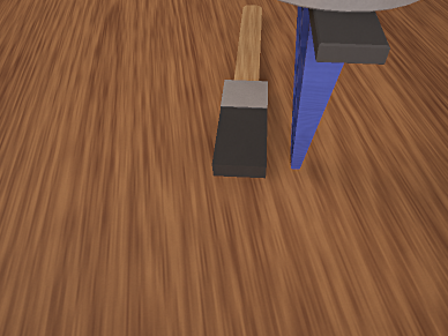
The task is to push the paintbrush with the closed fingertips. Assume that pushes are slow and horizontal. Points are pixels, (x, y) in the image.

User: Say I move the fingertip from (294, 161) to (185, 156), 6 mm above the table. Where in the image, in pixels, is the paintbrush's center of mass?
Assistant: (246, 80)

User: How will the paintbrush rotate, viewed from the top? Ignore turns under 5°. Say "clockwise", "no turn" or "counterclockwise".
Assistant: clockwise
